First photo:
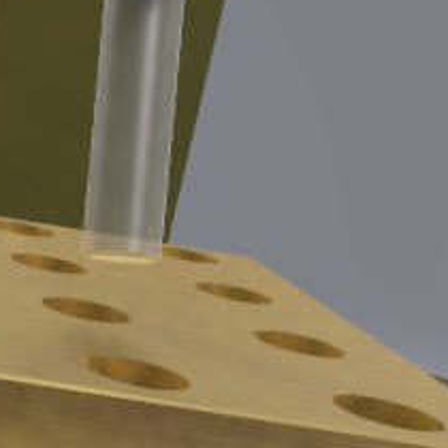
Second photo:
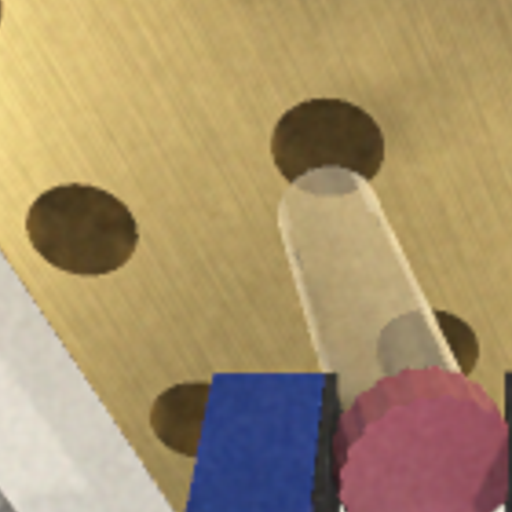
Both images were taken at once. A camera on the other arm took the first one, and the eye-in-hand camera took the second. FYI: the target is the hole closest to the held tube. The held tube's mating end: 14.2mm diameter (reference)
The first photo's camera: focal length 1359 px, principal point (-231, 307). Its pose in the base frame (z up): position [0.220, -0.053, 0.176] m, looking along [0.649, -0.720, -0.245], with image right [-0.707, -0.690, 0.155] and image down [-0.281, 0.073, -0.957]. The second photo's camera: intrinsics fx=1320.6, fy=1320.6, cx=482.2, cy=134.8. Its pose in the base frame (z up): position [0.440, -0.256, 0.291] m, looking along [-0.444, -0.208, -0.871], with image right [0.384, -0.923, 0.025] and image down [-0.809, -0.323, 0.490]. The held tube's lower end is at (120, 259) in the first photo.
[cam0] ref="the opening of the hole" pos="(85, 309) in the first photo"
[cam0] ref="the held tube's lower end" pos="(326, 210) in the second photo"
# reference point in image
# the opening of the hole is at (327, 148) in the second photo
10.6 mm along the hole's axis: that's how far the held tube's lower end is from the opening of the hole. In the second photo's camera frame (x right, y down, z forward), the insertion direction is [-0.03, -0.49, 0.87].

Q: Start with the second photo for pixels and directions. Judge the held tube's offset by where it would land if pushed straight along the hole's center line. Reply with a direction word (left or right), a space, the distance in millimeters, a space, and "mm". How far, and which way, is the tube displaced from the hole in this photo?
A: right 1.2 mm
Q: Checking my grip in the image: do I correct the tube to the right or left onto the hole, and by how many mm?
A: Left, 1.2 mm
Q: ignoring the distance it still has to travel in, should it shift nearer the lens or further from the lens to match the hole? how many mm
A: nearer the lens, 4.0 mm
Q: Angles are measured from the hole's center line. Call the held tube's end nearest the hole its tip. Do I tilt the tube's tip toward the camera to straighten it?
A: Yes.
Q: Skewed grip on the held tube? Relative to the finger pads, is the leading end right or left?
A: left
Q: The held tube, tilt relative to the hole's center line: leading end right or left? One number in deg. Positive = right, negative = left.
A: -12
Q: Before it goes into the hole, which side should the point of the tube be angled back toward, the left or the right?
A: It should be angled back toward the right.
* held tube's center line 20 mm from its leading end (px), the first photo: (130, 151)
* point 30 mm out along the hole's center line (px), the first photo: (120, 151)
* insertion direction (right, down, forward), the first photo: [-0.15, 0.96, 0.25]
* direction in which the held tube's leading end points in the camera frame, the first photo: [-0.10, 0.99, -0.03]
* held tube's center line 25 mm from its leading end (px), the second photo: (357, 288)
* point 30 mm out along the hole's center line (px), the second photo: (309, 265)
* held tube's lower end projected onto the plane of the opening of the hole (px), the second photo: (332, 172)
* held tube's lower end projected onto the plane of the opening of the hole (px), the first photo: (108, 314)
